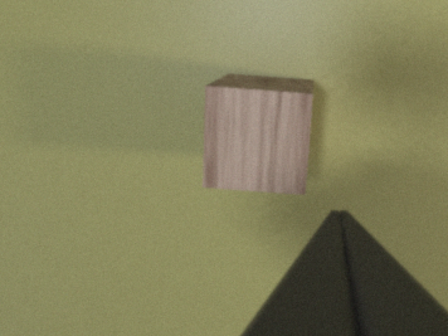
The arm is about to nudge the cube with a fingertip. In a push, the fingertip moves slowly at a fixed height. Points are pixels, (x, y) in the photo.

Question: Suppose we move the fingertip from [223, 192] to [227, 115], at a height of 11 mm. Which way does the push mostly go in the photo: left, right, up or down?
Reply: up

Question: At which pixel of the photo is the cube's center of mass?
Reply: [263, 128]

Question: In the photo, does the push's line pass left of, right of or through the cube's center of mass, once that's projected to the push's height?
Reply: Left of it

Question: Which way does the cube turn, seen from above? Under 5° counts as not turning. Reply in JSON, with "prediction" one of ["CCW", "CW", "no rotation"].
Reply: {"prediction": "CW"}
